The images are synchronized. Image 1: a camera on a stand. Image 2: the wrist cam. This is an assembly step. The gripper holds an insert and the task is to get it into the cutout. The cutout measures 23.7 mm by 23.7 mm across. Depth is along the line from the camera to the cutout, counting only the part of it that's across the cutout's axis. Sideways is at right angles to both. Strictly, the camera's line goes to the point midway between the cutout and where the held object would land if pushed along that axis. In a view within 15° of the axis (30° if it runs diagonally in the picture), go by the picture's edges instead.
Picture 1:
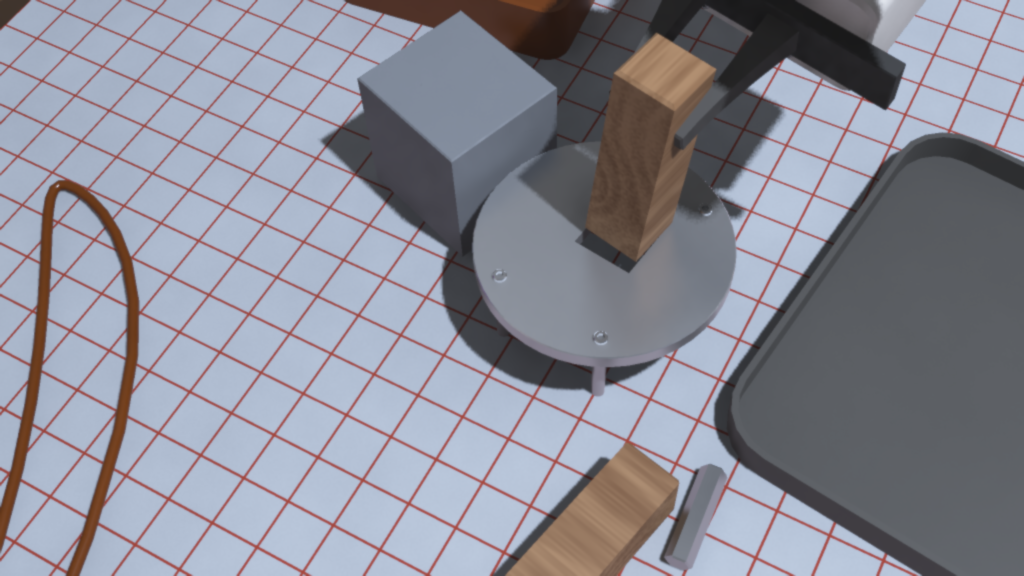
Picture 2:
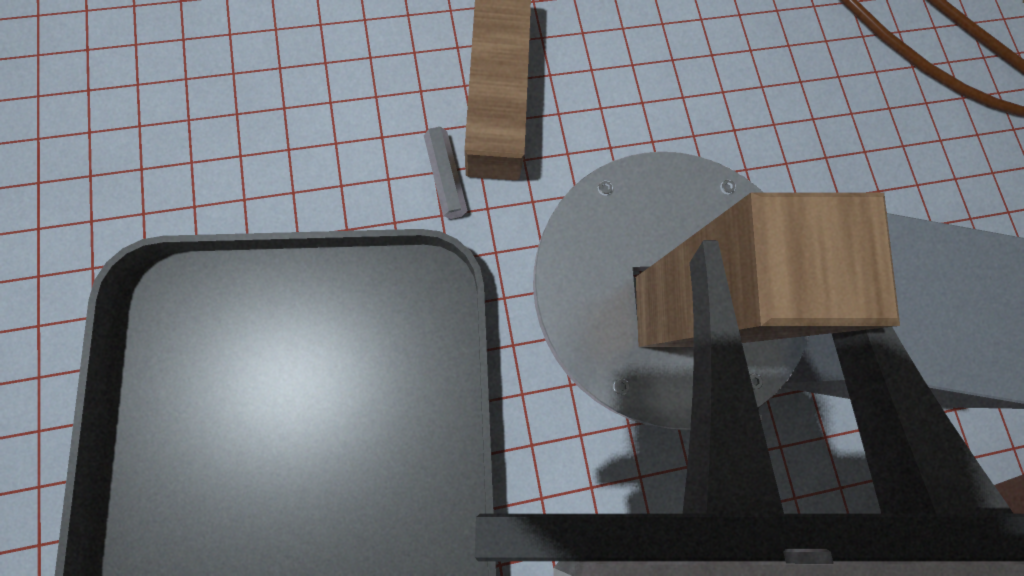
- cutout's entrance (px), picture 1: (620,235)
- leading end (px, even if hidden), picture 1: (628,226)
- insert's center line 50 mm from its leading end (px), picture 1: (649,139)
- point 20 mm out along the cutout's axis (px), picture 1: (622,202)
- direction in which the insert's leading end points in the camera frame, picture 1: [-0.06, 0.54, 0.84]
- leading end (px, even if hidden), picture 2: (670,311)
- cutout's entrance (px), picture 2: (670,300)
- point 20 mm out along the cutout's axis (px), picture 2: (696,288)
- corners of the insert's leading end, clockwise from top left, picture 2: (638,281), (700,281), (703,343), (641,343)
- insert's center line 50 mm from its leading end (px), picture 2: (738,288)
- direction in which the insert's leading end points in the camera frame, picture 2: [0.00, 0.16, 0.99]
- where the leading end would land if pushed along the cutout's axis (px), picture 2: (669,312)
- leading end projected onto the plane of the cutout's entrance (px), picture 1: (628,229)

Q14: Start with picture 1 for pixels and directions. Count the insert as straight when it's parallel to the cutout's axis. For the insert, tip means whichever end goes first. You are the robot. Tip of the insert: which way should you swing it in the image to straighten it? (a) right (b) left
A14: a

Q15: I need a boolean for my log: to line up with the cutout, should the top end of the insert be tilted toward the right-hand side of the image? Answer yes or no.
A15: no

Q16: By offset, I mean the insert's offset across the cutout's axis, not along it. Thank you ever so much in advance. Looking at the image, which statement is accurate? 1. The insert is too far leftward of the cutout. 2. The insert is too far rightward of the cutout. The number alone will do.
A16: 2

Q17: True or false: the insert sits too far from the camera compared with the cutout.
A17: True

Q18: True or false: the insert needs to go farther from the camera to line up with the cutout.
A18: False

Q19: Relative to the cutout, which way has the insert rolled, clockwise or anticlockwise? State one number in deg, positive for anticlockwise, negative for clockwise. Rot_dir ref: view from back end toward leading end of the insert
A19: -2
